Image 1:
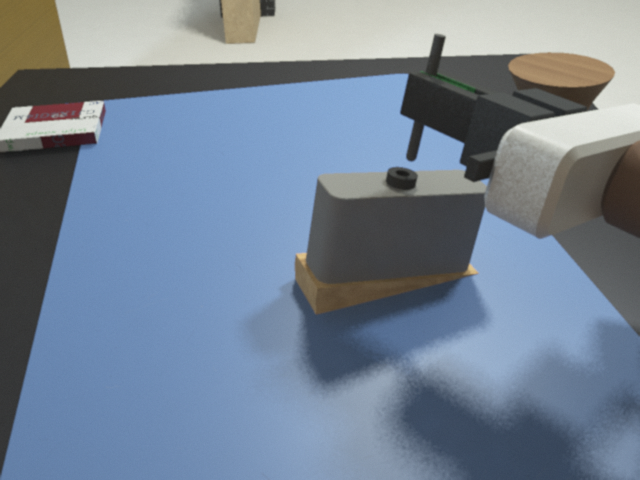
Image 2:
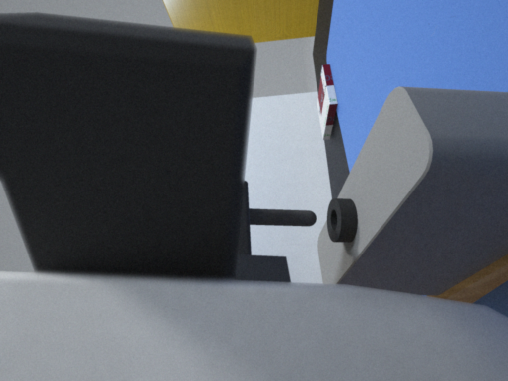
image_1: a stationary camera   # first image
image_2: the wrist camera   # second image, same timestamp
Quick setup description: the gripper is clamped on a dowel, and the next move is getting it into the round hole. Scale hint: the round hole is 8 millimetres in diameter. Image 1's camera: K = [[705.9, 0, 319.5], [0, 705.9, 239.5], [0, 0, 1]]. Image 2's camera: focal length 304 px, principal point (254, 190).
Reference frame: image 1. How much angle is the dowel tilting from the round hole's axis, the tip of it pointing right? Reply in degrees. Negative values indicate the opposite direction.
-1

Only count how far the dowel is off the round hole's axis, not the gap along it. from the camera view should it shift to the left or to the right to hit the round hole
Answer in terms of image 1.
to the left

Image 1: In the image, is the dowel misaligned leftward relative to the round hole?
No
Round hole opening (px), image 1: (402, 173)
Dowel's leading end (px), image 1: (410, 161)
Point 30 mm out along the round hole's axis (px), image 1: (413, 121)
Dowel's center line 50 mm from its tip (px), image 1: (431, 71)
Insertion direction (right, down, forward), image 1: [-0.13, 0.86, 0.49]
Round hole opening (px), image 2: (333, 220)
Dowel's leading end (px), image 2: (316, 218)
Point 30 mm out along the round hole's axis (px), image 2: (256, 218)
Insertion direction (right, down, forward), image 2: [1.00, 0.03, 0.07]
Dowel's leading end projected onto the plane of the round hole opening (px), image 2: (335, 219)
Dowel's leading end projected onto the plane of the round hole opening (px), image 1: (407, 173)
